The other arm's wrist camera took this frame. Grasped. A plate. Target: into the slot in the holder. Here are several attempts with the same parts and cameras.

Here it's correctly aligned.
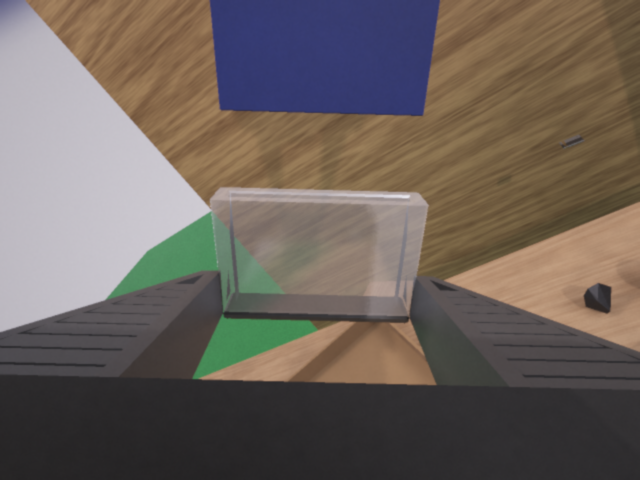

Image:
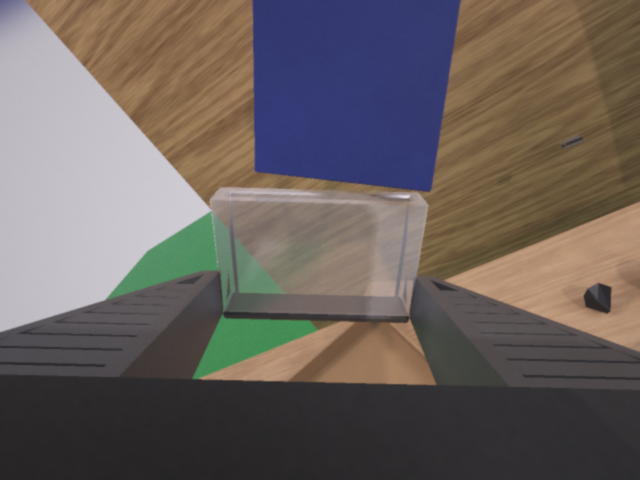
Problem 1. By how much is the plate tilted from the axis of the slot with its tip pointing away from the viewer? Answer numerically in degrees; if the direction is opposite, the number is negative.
-6
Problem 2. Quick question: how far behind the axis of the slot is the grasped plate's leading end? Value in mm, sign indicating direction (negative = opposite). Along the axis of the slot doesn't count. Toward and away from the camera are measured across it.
0.6
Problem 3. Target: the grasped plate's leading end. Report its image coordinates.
(336, 180)
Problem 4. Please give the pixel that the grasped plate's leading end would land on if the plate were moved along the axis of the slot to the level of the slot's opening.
(335, 195)
